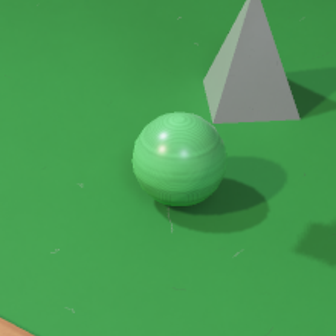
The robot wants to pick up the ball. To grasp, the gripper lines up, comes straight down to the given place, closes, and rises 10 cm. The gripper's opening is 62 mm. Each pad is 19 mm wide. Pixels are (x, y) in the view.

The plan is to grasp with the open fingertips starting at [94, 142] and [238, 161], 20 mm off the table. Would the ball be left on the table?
No
